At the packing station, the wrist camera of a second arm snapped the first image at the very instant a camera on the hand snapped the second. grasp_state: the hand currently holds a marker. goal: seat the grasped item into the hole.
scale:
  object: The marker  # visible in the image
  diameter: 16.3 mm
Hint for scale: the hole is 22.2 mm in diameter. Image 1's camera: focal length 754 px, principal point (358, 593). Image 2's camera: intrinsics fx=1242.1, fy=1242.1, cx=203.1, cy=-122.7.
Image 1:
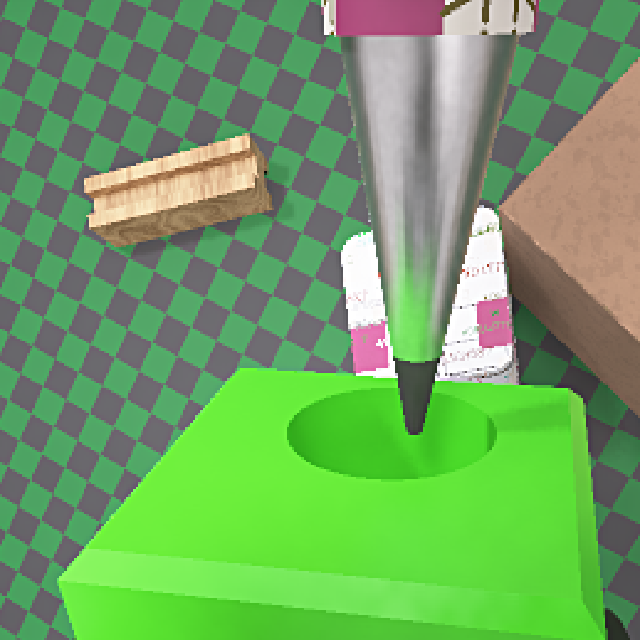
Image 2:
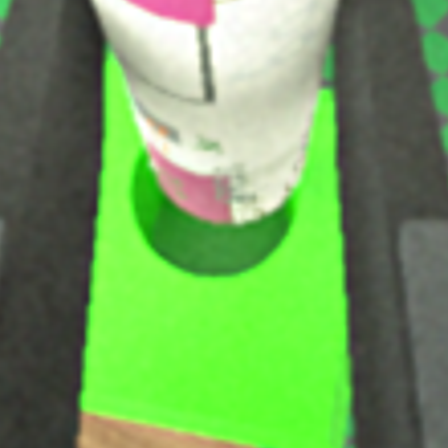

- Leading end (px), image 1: (414, 431)
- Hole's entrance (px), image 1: (390, 428)
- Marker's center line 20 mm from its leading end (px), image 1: (421, 222)
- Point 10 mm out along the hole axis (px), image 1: (392, 334)
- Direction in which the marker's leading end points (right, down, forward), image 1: [0.01, 0.79, 0.61]
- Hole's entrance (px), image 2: (214, 190)
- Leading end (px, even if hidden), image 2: (232, 198)
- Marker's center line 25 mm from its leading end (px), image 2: (229, 158)
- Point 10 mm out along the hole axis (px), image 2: (212, 175)
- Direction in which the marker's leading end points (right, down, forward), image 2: [0.03, 0.41, 0.91]
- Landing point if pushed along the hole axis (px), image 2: (232, 198)
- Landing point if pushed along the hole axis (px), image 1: (414, 432)
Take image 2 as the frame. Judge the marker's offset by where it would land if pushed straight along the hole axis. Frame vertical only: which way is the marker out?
Toward the bottom
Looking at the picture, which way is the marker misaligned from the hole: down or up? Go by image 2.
Down
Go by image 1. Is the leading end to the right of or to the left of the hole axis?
Right
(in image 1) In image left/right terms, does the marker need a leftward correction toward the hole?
Yes
